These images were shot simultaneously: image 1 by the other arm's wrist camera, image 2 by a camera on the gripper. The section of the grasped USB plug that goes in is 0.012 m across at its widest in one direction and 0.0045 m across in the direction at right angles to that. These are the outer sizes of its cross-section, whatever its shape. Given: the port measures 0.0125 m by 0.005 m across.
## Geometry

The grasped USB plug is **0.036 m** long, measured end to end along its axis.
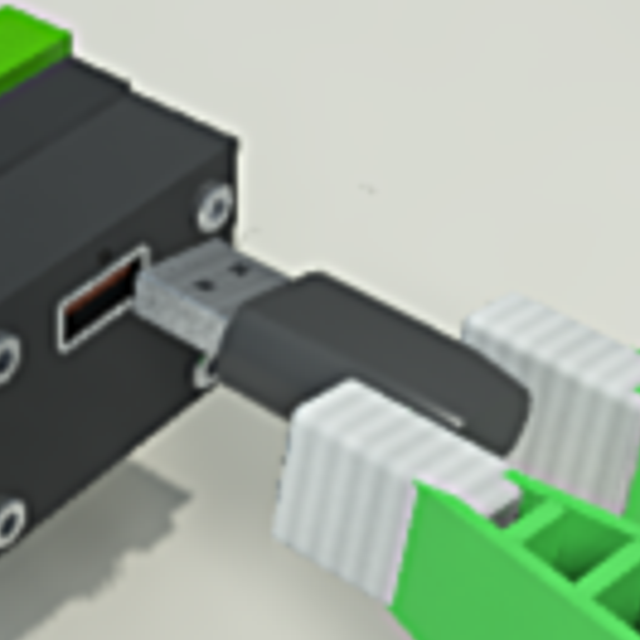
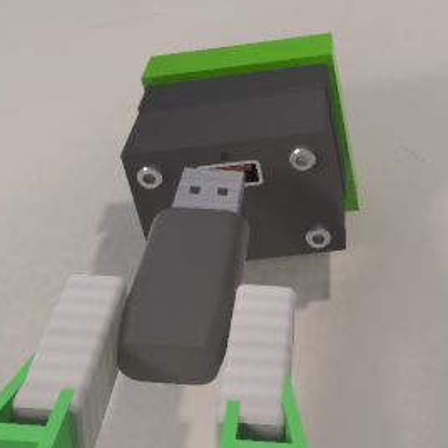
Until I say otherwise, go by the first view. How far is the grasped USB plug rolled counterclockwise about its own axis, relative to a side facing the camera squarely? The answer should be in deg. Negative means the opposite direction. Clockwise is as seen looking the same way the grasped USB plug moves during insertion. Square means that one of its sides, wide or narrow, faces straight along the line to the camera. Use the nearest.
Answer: 33
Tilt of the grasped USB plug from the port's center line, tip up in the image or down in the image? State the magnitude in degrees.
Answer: 1° up
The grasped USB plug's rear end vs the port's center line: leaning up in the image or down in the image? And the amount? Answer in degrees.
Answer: 1° down
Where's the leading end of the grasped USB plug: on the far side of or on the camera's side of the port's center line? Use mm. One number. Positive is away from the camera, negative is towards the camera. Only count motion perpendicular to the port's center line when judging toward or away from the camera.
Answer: -5.5
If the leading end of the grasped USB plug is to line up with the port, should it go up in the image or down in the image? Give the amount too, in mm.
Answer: 5.4 mm down
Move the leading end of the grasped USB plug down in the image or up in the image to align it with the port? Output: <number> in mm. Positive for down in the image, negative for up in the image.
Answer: 5.4
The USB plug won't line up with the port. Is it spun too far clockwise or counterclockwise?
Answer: It's spun 11° too far clockwise.
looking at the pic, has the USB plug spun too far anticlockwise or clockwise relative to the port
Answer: clockwise
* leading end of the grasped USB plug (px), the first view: (173, 273)
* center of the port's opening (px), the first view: (103, 298)
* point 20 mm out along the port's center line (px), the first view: (260, 380)
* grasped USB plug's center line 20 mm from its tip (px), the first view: (337, 361)
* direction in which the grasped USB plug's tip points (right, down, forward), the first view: [-0.74, -0.36, 0.57]
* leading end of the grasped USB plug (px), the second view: (214, 177)
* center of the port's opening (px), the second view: (229, 175)
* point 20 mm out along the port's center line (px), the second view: (213, 254)
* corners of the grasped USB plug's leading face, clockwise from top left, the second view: (184, 166), (244, 170), (244, 188), (184, 185)
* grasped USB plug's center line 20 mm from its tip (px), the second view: (192, 265)
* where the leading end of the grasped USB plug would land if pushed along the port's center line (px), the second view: (221, 146)
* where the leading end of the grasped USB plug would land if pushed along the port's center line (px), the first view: (102, 237)
